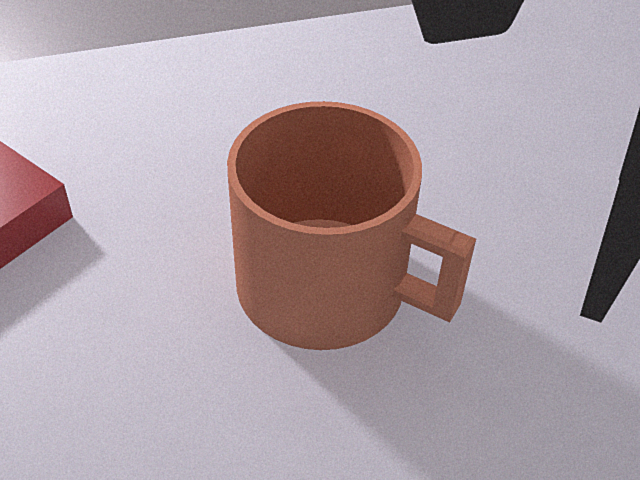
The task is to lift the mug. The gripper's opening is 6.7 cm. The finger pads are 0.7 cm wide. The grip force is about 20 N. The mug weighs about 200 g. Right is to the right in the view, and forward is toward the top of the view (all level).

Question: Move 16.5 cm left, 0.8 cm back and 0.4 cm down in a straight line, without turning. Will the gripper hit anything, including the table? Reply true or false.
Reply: false
